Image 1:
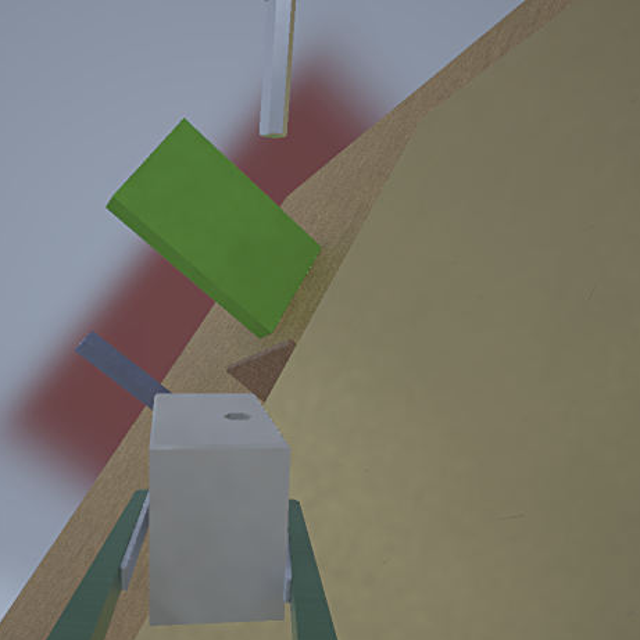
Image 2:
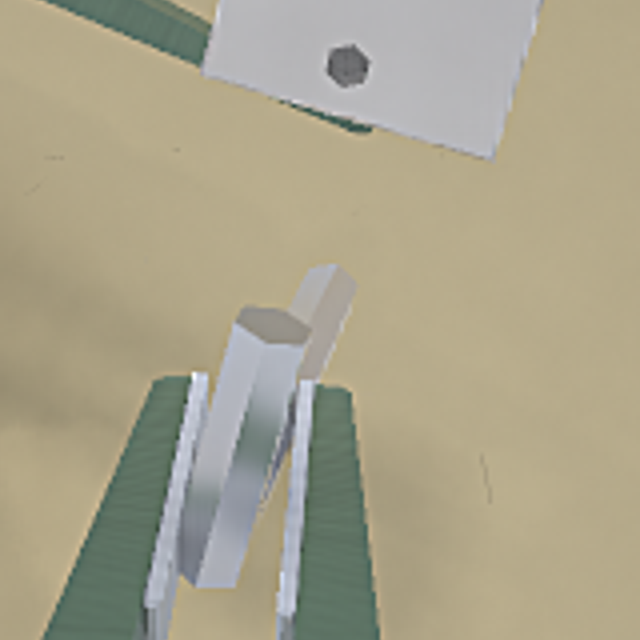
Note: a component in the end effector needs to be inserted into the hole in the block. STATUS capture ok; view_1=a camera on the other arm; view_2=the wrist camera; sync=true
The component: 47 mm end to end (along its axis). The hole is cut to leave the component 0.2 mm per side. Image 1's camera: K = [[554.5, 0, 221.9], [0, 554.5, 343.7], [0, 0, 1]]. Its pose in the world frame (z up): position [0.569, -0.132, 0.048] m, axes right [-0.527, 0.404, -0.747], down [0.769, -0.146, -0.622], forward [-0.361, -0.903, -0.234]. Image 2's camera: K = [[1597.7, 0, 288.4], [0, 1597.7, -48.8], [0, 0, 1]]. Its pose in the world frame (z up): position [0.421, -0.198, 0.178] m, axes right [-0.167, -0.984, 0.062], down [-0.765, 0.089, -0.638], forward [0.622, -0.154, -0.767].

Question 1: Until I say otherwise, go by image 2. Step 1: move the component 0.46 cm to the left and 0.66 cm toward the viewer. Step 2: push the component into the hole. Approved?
Not yet. Swing the component's tail end 5.0 degrees to the right, pivoting on its tip. Then make that move, and slide it straight in.
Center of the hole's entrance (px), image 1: (237, 416)
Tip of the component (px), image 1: (272, 136)
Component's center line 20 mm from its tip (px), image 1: (279, 27)
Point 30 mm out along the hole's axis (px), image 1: (241, 270)
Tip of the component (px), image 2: (330, 288)
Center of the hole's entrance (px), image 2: (347, 66)
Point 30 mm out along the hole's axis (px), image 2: (326, 131)
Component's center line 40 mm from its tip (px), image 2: (232, 495)
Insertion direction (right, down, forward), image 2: [0.11, -0.17, 0.98]
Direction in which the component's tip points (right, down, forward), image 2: [0.20, -0.17, 0.97]
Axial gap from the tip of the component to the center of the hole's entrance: 5.71 cm
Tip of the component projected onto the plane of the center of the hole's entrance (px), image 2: (368, 122)
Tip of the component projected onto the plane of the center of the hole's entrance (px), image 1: (264, 410)
